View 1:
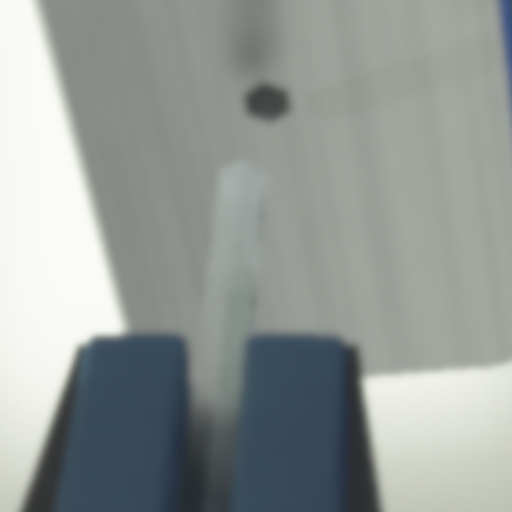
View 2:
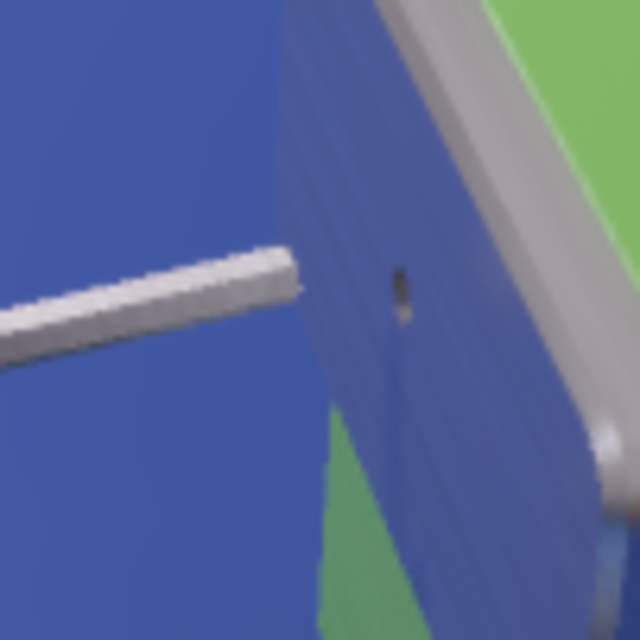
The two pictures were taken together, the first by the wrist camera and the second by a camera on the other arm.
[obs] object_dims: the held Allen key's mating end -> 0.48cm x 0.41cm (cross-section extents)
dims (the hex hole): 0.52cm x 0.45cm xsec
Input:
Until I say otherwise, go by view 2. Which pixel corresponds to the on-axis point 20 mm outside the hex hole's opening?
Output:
[154, 323]
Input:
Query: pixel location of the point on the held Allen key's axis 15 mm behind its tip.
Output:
[112, 315]
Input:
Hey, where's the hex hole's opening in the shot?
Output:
[401, 295]
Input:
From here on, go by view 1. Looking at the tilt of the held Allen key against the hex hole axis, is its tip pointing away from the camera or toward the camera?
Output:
Away
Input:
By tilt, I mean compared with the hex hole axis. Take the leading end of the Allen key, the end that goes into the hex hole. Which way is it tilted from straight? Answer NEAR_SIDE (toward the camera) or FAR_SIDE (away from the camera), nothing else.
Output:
FAR_SIDE
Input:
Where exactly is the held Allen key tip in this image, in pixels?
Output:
[242, 179]
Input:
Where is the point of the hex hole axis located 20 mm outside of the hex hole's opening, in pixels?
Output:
[255, 250]
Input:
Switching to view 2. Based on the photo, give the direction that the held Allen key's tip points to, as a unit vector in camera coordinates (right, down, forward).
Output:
[0.96, -0.22, 0.16]
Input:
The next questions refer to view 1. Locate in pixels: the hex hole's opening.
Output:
[267, 102]
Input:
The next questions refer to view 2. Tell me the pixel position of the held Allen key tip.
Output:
[290, 273]
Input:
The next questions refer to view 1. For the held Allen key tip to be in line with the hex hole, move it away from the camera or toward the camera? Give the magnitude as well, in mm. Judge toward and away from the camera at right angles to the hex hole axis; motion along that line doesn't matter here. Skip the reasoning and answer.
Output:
2.1 mm toward
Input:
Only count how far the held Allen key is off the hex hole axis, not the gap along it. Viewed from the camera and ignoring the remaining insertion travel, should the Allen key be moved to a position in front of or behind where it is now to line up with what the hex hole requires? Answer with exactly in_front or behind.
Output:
in_front
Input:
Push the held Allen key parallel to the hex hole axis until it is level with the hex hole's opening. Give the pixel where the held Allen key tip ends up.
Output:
[248, 118]
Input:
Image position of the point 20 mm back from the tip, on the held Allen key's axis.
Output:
[228, 315]
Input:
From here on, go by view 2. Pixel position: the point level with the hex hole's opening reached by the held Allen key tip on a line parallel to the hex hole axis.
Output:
[397, 260]
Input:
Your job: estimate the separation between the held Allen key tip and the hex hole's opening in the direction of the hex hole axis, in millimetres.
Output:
8.7
